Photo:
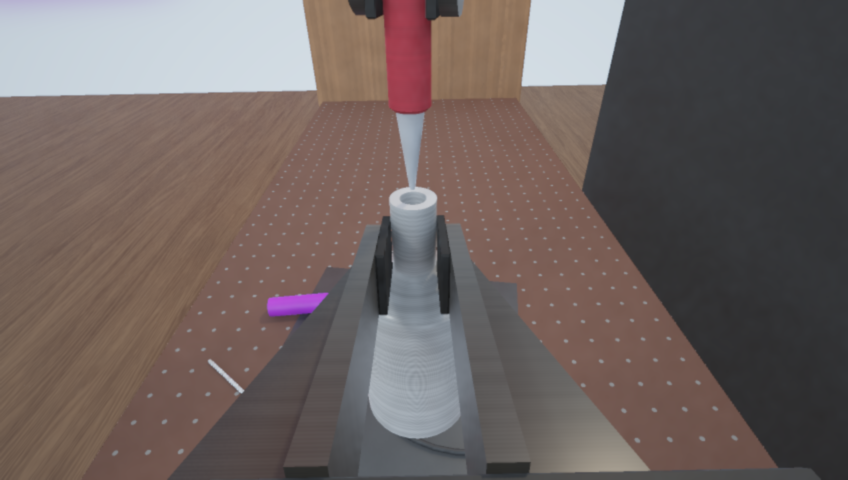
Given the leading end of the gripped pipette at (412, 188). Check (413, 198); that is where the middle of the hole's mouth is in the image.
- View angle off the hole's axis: 61°
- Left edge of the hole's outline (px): (399, 198)
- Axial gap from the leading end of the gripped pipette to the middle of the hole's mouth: 3 mm
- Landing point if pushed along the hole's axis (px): (412, 198)
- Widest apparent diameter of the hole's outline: 27 px
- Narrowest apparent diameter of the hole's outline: 13 px
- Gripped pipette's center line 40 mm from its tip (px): (407, 29)
